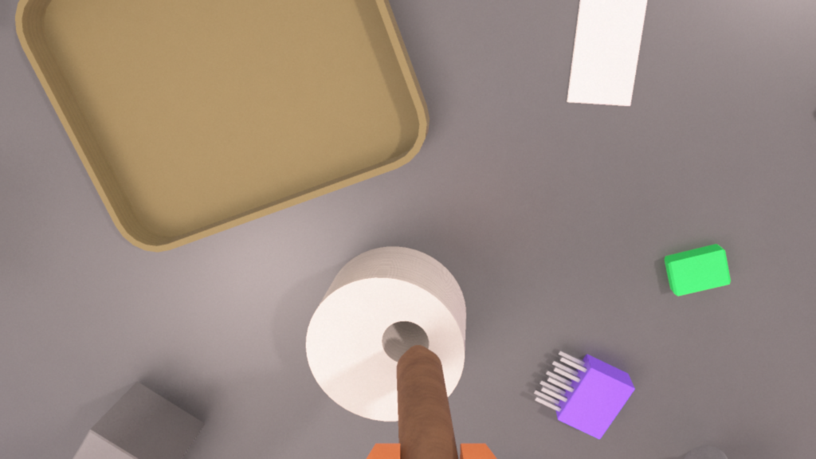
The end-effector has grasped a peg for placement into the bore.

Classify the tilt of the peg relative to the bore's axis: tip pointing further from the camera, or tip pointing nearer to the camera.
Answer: Further

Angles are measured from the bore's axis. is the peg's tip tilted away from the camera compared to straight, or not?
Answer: yes

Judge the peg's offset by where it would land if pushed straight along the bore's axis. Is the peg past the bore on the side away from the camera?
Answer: Yes
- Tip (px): (417, 355)
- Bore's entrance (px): (405, 342)
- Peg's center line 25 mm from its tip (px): (421, 393)
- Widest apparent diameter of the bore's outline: 48 px
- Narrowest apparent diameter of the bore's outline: 42 px
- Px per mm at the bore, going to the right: 2.8
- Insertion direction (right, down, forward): [0.11, -0.30, 0.95]

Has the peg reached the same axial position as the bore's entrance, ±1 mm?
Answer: Yes
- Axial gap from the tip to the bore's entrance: 0.7 mm
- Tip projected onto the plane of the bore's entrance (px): (418, 354)
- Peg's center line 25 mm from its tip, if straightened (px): (410, 394)
